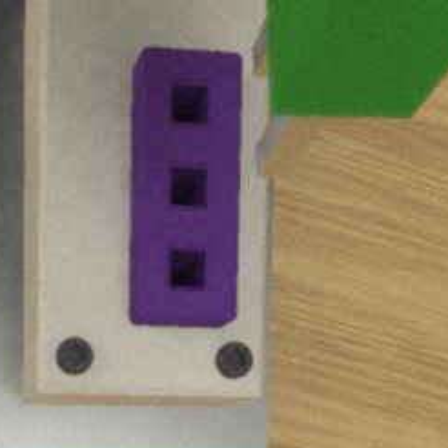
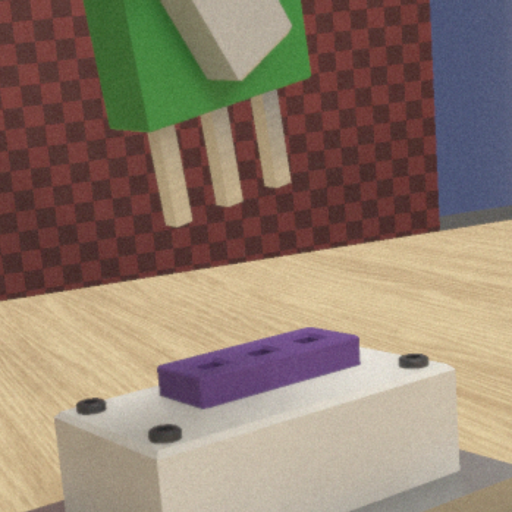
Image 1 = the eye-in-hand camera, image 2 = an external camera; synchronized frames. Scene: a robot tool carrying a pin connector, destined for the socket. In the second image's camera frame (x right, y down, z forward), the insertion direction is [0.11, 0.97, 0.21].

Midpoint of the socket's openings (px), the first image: [190, 185]
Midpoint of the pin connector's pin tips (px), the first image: [268, 62]
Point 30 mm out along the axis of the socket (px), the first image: [268, 98]
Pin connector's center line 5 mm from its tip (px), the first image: [282, 33]
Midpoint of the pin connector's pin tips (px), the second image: [229, 203]
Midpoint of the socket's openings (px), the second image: [259, 350]
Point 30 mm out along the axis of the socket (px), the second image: [246, 198]
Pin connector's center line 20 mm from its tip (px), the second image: [211, 99]
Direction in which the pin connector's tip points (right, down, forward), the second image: [0.21, 0.91, 0.36]
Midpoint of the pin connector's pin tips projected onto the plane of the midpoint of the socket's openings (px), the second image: [242, 354]
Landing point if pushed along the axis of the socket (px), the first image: [191, 157]

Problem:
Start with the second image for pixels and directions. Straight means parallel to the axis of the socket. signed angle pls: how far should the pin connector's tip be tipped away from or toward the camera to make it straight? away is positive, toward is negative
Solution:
-10°

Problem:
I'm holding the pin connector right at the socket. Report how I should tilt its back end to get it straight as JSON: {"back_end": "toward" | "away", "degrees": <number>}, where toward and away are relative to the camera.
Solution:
{"back_end": "away", "degrees": 10}

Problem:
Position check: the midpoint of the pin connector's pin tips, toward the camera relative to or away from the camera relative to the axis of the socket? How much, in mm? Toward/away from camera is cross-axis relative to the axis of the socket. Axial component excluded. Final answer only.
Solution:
Toward, 3 mm

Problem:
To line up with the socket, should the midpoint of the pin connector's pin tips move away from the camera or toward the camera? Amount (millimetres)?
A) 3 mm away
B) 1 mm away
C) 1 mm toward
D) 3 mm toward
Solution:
A

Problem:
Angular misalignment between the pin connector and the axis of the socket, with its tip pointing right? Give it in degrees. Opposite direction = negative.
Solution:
5

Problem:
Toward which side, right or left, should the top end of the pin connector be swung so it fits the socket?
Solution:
right

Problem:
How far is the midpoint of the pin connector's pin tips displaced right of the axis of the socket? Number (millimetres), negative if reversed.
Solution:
-3
